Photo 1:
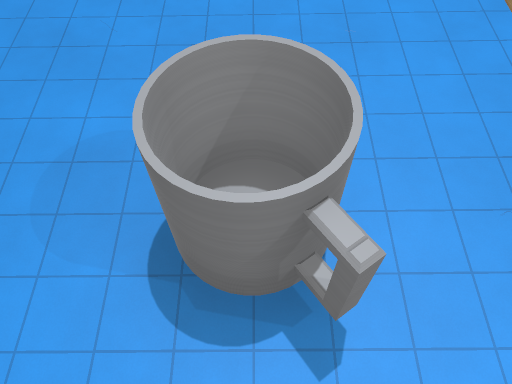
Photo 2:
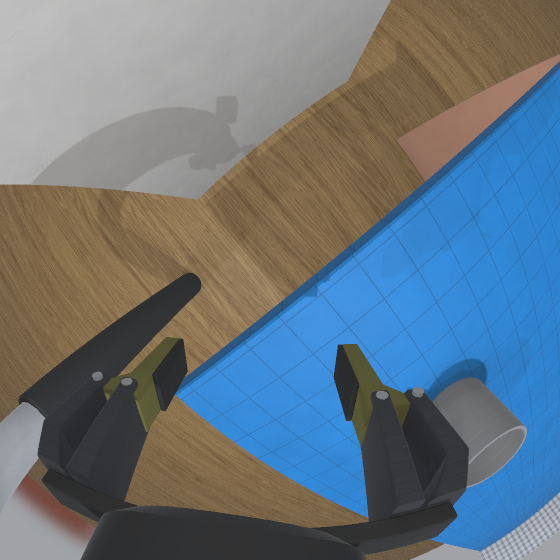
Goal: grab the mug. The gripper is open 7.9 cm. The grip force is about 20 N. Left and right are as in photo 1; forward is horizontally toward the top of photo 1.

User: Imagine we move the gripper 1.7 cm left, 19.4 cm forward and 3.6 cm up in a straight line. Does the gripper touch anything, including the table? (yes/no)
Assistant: no
